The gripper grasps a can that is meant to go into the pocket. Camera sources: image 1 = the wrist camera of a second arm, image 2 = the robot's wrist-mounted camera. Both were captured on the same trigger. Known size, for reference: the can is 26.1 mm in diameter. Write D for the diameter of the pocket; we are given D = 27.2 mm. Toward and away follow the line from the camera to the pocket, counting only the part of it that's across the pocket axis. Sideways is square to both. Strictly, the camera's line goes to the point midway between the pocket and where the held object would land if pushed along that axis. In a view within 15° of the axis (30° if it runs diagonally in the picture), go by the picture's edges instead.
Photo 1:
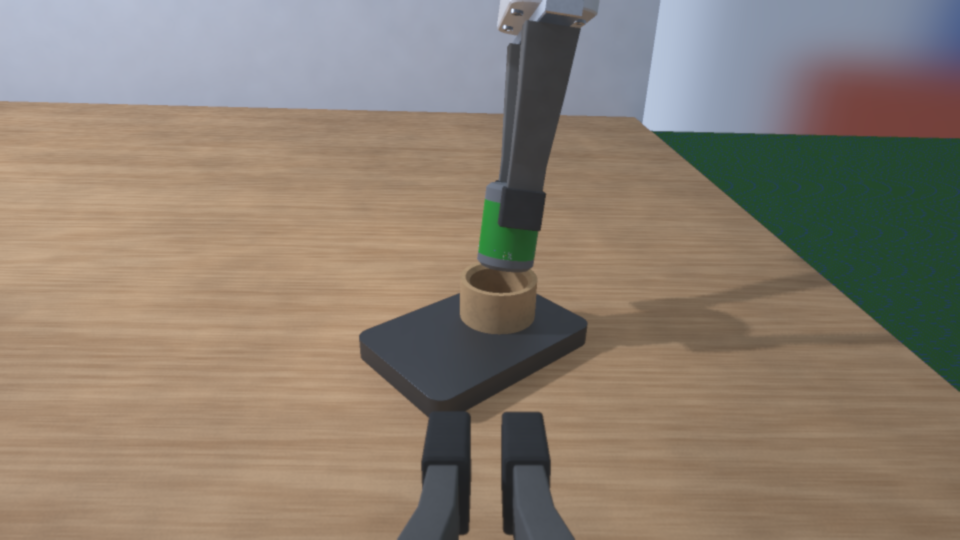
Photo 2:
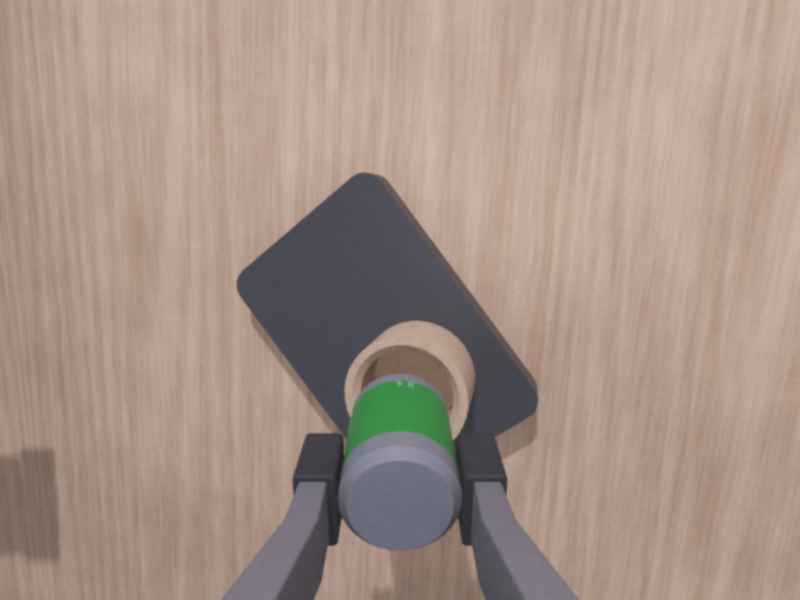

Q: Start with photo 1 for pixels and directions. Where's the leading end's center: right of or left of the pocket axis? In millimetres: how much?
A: right, 2.4 mm
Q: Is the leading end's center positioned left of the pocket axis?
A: no
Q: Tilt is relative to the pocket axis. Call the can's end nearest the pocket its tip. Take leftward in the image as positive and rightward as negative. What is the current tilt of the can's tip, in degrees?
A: 5°
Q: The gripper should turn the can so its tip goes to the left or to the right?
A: So the tip goes to the right.
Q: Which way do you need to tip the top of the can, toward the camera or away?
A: toward
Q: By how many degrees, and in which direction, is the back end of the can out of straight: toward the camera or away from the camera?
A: 14°, away from the camera
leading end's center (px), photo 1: (504, 266)
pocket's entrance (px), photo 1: (498, 277)
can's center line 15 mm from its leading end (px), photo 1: (509, 234)
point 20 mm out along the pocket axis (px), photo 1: (500, 237)
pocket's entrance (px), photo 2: (404, 398)
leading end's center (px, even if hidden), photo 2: (399, 414)
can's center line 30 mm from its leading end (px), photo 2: (399, 484)
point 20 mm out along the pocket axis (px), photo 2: (386, 427)
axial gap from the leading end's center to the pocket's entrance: 5.5 mm
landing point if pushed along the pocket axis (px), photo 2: (404, 406)
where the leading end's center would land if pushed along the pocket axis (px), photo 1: (504, 277)
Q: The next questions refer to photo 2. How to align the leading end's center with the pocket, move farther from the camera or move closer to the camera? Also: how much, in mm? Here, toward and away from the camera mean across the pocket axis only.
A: closer, 2.1 mm
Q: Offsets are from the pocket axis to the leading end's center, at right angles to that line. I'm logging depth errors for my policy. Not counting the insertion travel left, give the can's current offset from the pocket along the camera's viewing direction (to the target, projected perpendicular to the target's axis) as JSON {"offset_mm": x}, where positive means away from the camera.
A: {"offset_mm": 2.1}
